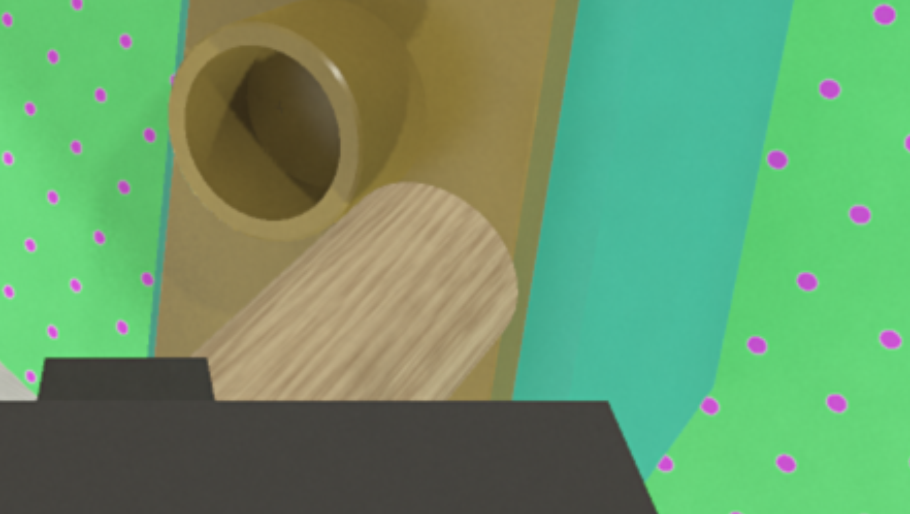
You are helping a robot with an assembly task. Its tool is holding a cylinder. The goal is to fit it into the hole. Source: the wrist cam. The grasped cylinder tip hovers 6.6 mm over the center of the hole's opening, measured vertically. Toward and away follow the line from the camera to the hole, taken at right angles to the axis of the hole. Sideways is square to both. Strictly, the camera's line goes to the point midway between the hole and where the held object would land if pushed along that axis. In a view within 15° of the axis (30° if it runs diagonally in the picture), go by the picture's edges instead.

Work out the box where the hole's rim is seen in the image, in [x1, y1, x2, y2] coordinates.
[184, 45, 340, 220]
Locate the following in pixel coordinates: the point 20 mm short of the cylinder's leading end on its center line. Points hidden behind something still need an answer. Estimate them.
[324, 376]
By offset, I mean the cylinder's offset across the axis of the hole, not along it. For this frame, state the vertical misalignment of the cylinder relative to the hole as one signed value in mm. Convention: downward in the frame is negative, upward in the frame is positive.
-18.7 mm
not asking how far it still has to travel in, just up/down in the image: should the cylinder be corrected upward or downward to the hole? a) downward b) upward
b
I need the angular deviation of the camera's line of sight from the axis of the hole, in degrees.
34 degrees
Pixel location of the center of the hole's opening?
[259, 133]
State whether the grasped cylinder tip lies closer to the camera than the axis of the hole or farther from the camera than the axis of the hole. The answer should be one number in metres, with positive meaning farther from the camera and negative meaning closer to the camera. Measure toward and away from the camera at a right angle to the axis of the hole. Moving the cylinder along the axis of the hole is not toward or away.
-0.0137
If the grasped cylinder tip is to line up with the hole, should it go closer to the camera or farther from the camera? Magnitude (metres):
Farther, 0.0137 m
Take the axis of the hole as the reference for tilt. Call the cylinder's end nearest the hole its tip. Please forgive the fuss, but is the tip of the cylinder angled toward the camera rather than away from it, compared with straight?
Yes
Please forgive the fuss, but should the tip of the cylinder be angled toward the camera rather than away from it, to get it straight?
No
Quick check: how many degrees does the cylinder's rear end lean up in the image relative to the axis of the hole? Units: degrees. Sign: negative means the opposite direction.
-7
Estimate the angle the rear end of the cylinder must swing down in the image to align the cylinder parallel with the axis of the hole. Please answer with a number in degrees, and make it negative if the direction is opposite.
-7
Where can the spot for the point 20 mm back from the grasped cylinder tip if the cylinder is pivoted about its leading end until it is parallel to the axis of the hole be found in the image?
[329, 338]
